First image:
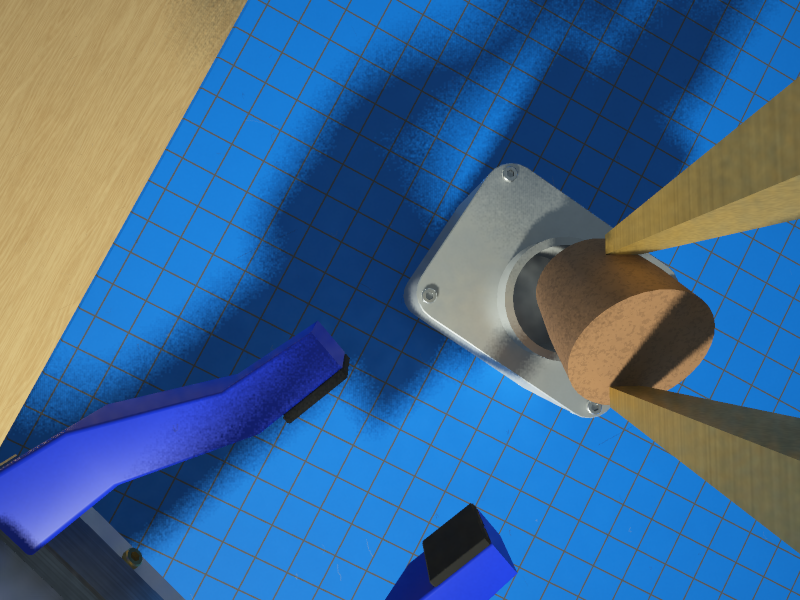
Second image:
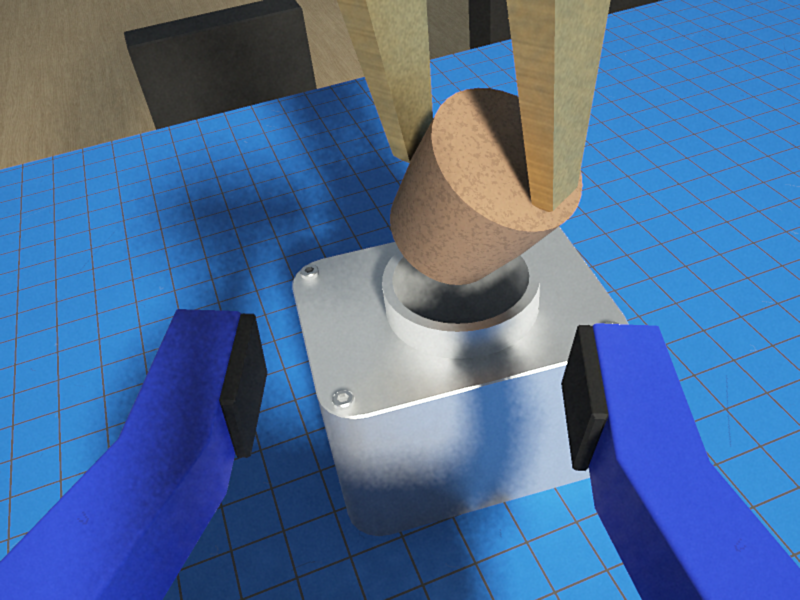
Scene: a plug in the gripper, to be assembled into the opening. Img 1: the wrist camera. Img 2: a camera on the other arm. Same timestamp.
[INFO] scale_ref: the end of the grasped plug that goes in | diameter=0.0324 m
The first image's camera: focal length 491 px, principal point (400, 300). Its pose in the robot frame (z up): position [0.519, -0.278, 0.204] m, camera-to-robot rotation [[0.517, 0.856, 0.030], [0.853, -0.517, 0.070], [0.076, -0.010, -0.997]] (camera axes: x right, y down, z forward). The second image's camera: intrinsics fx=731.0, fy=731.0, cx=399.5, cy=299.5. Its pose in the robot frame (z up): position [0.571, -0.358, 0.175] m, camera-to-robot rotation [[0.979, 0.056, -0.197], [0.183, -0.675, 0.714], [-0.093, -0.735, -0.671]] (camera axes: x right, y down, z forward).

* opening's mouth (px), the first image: (566, 299)
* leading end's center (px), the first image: (585, 283)
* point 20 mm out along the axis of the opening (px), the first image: (597, 298)
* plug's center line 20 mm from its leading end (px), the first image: (619, 325)
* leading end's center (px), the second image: (446, 230)
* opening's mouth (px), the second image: (460, 276)
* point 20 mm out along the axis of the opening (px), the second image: (456, 208)
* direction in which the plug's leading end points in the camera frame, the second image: [-0.37, 0.41, 0.83]
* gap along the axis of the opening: 12 mm
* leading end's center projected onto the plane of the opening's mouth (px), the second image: (448, 268)
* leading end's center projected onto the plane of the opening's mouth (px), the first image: (568, 285)
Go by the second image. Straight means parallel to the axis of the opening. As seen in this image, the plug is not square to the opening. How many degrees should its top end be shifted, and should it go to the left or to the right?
27 degrees, to the left
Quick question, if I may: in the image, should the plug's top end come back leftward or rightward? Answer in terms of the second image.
It should come back 27° leftward.
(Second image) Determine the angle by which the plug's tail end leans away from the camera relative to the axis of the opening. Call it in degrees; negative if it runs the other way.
-22
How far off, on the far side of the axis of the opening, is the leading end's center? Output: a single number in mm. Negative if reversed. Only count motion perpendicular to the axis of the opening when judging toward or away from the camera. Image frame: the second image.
3
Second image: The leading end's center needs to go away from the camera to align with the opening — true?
no
